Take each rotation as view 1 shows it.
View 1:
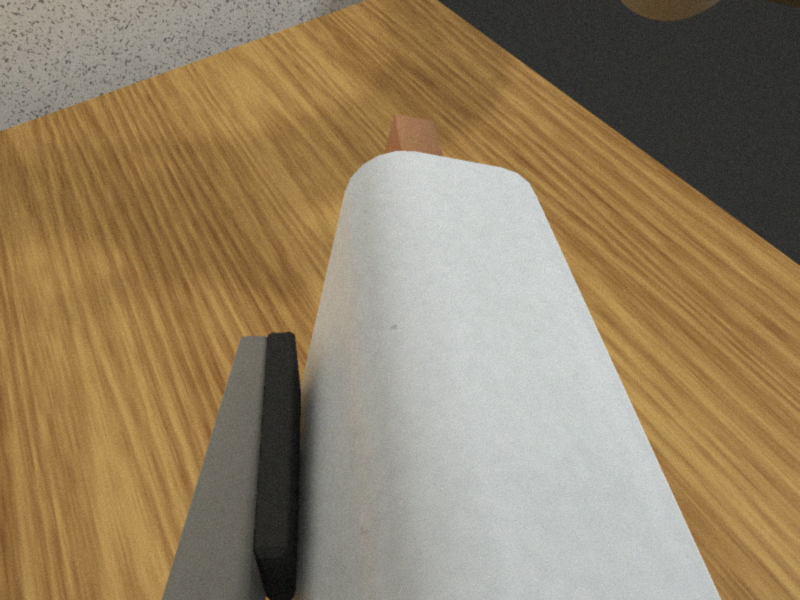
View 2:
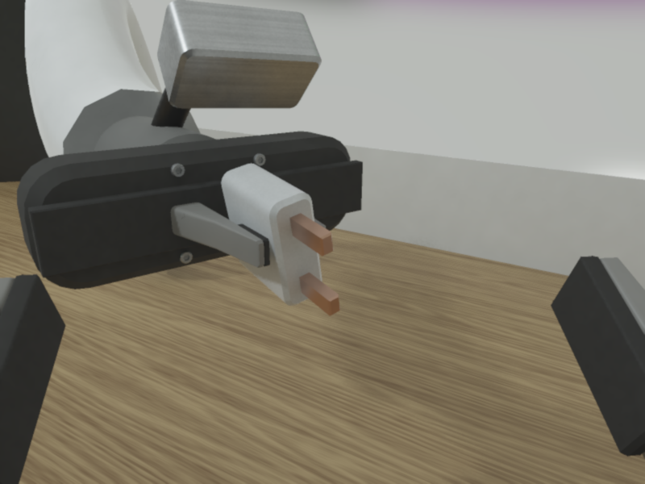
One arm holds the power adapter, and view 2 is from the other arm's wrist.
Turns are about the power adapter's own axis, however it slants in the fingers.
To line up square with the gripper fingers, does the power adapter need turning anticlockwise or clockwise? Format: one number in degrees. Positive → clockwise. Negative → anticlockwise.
-12
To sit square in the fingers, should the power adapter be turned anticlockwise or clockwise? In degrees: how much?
Anticlockwise, 12 deg
